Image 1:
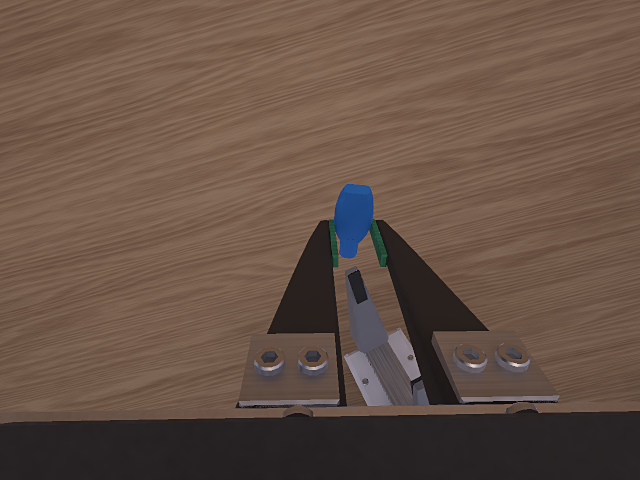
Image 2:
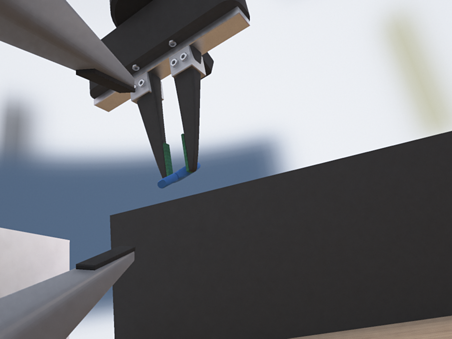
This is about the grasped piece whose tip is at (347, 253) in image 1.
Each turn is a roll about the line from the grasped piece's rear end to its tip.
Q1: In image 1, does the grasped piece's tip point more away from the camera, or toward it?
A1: Away
